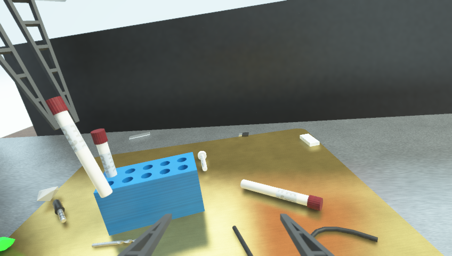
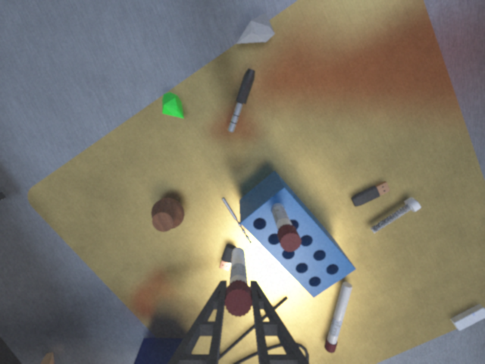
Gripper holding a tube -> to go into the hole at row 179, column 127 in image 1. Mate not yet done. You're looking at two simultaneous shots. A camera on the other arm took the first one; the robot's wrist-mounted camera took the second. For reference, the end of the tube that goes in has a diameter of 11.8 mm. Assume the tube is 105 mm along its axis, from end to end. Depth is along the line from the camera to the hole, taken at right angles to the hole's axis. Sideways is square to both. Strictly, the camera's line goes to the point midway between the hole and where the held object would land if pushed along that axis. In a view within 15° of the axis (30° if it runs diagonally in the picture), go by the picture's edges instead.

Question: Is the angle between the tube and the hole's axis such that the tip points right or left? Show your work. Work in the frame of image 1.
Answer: Tip at [107, 194]
50 mm back along its center line: [82, 151]
If it were straight, that would be at [91, 150]
The difference has a component of 10.1 px left
At about 1.2 px/mm, that's 10.1 / 1.2 = 8.4 mm
Its back end leans asin(8.4 / 50) = 10° that way, so its tip points right
Final answer: Right
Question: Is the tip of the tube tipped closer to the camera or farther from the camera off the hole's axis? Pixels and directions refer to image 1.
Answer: Closer
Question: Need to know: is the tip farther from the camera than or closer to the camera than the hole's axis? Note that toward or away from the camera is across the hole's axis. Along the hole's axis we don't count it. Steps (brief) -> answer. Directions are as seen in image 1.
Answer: Image 1: tip at [107, 194], hole at [127, 179]
Image 2: tip at [238, 253], hole at [274, 239]
Let g be the gap along the axis, d the offset away from image 1's camera, and s the offset to the right in image 1
s ≈ -23.2 mm
In image 1 it looks -7.6 mm out along the axis: 0.9 g + 0.44 d + 0.02 s = -7.6
In image 2 it looks 4.0 mm out along the axis: 0.51 g - 0.59 d + 0.63 s = 4.0
Solving: g = 5.3 mm, d = -27.0 mm
Final answer: Closer
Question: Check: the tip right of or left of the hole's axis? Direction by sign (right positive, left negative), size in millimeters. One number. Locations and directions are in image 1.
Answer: -23.2
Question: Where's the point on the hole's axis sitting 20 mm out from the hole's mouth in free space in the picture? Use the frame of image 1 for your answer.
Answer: [122, 164]
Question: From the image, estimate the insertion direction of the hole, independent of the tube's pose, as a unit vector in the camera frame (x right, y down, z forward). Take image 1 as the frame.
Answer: [0.13, 0.93, 0.34]
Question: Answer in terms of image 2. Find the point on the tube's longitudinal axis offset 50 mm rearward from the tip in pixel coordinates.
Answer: [238, 270]
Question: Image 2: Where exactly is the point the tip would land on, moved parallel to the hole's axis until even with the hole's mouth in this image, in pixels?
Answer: [238, 250]
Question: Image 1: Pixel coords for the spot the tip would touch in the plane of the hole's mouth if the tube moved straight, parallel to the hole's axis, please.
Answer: [108, 199]
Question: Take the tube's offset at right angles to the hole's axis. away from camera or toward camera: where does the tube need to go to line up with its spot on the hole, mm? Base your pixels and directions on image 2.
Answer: toward camera, 6.3 mm
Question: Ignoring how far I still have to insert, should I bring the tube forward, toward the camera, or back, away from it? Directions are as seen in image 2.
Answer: I should bring it forward.
